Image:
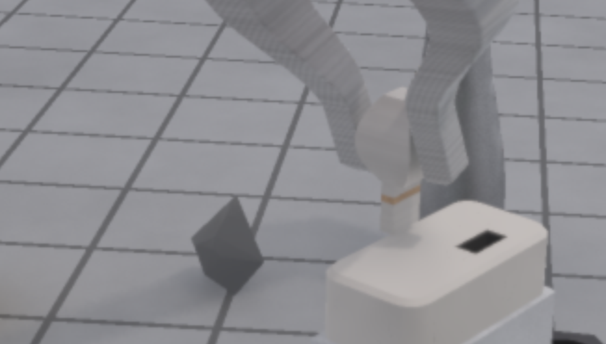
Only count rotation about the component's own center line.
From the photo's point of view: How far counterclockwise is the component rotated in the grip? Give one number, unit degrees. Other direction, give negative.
-1

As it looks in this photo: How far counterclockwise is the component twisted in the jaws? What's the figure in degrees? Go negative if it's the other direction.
-1

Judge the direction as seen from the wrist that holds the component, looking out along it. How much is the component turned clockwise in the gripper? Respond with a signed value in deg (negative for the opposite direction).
+1
